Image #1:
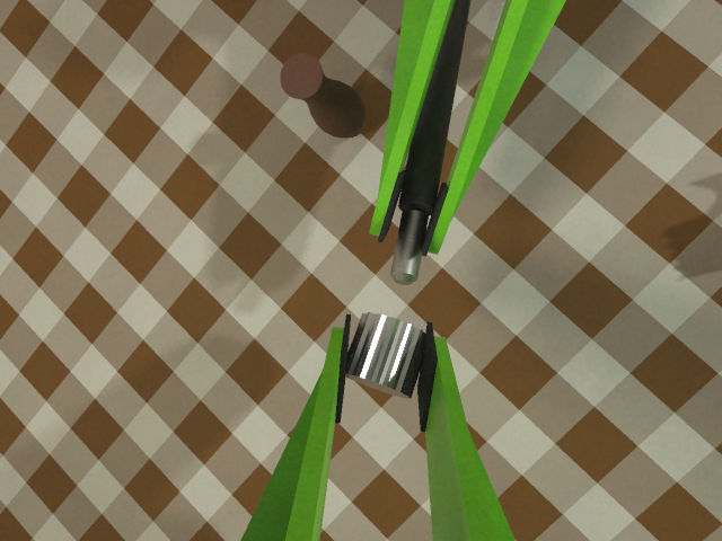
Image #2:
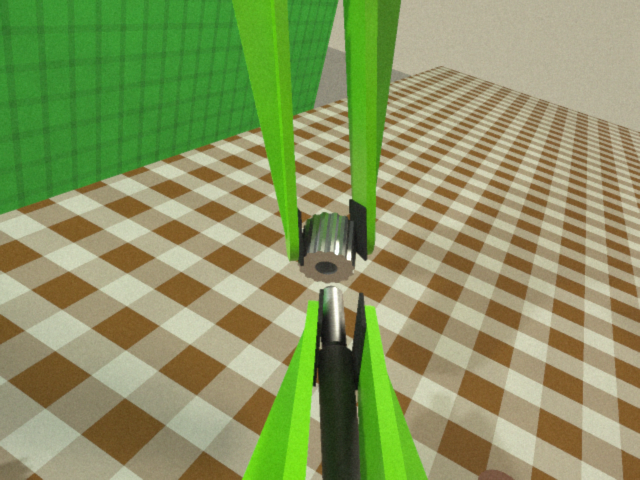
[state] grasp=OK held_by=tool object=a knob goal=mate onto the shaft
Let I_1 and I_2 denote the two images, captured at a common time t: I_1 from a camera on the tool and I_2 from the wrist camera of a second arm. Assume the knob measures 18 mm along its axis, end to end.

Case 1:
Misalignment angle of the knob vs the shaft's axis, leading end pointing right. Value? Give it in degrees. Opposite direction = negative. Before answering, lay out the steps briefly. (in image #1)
Leading end at [395, 326]
10 mm back along its center line: [384, 360]
If it were straight, that would be at [389, 361]
The difference has a component of 5.3 px left
At about 3.62 px/mm, that's 5.3 / 3.62 = 1.5 mm
Its back end leans asin(1.5 / 10) = 9° that way, so its leading end points right
Final answer: 9

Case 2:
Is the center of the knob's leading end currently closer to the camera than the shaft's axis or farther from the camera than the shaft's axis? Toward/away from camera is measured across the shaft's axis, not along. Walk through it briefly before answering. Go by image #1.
Image #1: leading end at [395, 326], shaft at [402, 282]
Image #2: leading end at [326, 267], shaft at [330, 289]
Let g be the gap along the axis, d the offset away from image #1's camera, and s the offset to the right in image #1
s ≈ 0.3 mm
In image #1 it looks 12.6 mm out along the axis: 0.96 g + 0.28 d = 12.6
In image #2 it looks 7.6 mm out along the axis: 0.86 g - 0.51 d + 0.08 s = 7.6
Solving: g = 11.7 mm, d = 4.9 mm
Final answer: farther

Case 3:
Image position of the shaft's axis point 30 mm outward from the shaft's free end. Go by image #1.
[383, 389]

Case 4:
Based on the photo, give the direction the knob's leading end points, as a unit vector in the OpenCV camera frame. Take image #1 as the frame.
[0.34, -0.90, 0.27]

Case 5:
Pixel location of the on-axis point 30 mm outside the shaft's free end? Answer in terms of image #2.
[326, 219]

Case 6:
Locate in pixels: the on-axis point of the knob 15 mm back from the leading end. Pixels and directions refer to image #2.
[330, 234]

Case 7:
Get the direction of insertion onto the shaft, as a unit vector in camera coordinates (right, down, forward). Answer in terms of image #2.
[0.04, 0.80, -0.60]

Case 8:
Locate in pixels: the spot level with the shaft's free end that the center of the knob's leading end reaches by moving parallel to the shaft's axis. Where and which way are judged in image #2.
[327, 296]

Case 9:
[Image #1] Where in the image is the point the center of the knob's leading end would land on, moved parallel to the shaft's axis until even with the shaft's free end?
[402, 287]
